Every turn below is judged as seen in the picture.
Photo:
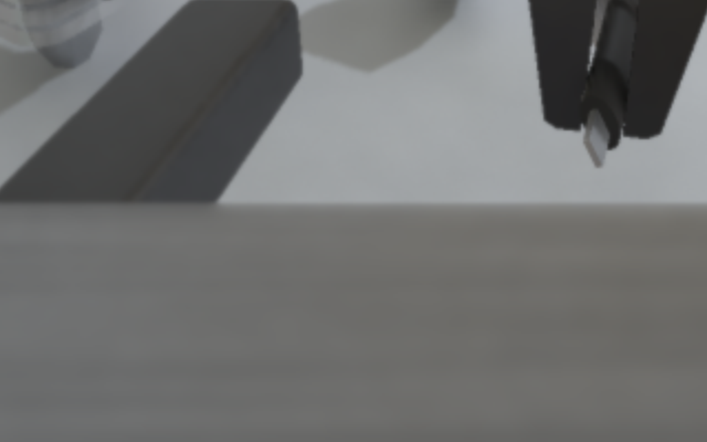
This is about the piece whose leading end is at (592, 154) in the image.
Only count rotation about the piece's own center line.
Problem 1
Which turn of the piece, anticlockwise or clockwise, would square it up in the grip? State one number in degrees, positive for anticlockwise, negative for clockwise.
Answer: -29.7
